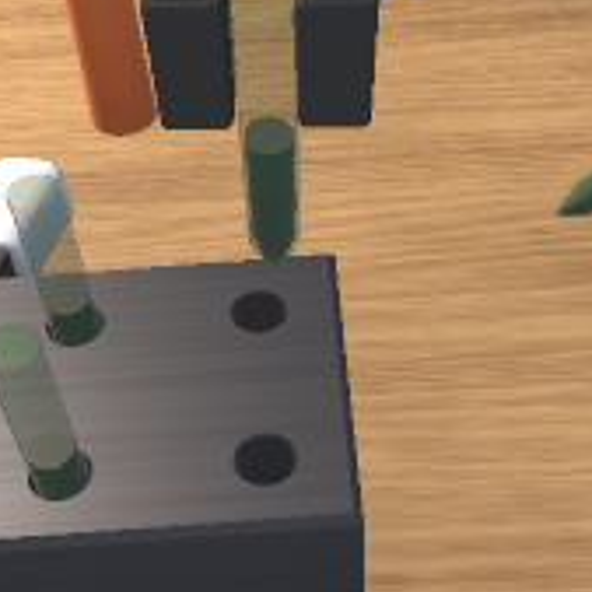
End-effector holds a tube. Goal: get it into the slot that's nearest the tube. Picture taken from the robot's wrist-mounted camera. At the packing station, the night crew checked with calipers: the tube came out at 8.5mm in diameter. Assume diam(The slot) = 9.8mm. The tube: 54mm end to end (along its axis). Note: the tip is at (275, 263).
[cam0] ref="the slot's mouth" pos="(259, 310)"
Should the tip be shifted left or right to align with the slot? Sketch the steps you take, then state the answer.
Tip at (275, 263), slot at (259, 310)
Gap along the axis ≈ 9.4 mm
Pushed straight in, it lands at (279, 303)
Its miss has a component of 20.5 px right
Scale that way ≈ 5.66 px/mm
Offset = 20.5 / 5.66 = 3.6 mm
Final answer: Left

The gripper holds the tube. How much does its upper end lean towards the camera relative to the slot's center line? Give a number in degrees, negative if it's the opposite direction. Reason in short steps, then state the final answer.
If it were straight, the tube would be seen about 47° from end-on
It's seen about 37° from end-on
Its upper end leans 47 - 37 = 10° towards the camera, so its tip points away from the camera
Final answer: 10
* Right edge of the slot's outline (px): (287, 308)
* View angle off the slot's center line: 45 deg
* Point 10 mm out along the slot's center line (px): (254, 268)
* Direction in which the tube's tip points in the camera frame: [0.02, 0.44, 0.90]
